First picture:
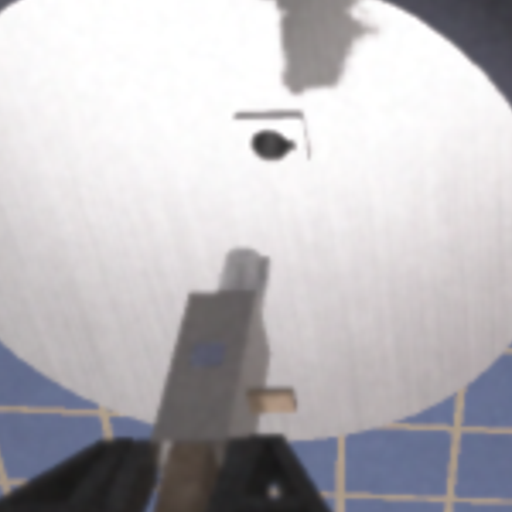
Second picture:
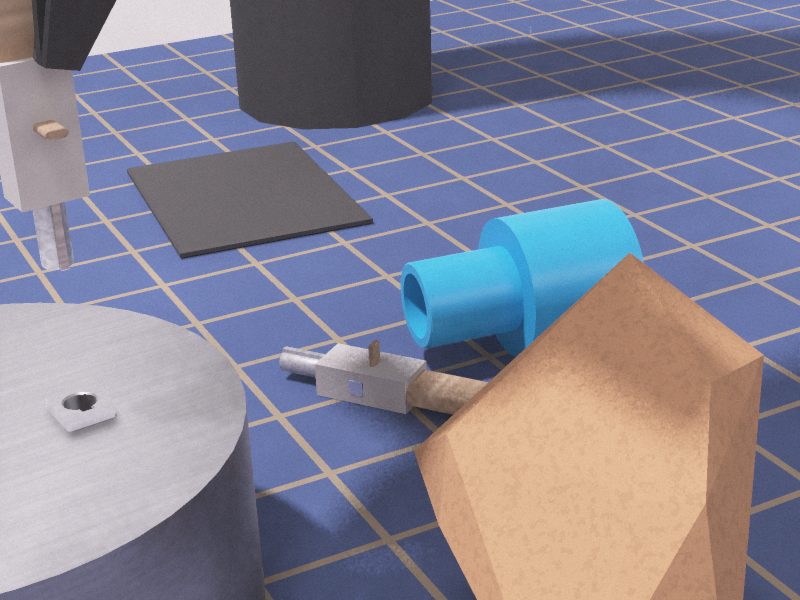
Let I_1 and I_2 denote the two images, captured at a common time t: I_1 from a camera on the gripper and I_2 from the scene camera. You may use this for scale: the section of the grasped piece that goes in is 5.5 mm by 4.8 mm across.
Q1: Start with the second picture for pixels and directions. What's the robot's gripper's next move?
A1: It's lined up and straight, so guide it straight in.
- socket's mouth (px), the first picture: (269, 145)
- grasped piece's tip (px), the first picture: (244, 260)
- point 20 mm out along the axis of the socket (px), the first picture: (248, 241)
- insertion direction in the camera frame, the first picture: [-0.02, -0.65, 0.76]
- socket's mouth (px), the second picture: (79, 400)
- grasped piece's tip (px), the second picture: (57, 263)
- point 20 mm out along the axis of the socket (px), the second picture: (61, 285)
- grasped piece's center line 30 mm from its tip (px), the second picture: (26, 68)
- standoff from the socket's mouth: 23.5 mm
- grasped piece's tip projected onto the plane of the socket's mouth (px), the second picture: (79, 400)
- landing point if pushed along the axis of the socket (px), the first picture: (269, 145)
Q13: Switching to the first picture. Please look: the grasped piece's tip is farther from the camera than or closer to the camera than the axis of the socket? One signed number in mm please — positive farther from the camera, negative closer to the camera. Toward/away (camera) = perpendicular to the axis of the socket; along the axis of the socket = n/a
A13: 0.0
